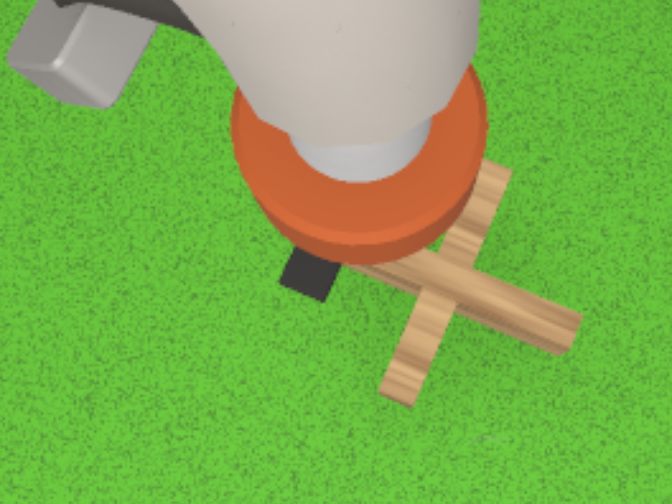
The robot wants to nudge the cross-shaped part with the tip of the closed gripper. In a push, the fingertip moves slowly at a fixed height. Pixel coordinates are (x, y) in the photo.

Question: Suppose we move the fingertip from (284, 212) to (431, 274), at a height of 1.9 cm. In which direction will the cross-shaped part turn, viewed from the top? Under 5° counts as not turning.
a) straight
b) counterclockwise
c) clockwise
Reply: a
